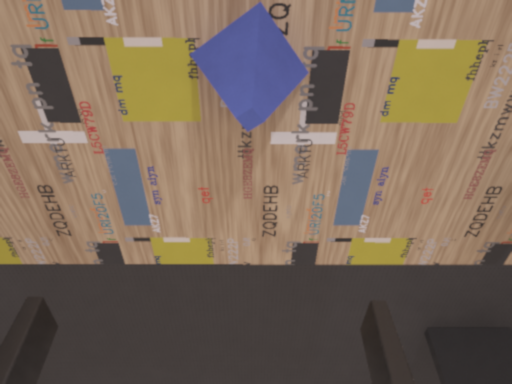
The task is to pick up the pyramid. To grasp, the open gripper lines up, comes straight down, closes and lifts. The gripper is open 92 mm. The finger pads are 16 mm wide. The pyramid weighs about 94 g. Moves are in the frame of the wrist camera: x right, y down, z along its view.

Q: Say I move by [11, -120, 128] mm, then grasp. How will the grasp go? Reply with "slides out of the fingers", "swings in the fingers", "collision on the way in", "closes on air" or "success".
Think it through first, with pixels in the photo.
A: Open fingertips: [174, 49] and [328, 52]
Their height above the table: 35 mm
Way in: clear.
The fingers overlap it by 19 mm from their tips.
They meet a corner or a slope.
That's too steep for friction to hold.
Answer: slides out of the fingers

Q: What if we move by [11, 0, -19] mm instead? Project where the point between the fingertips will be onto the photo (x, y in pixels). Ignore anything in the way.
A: [247, 335]

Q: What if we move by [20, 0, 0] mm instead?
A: [275, 314]
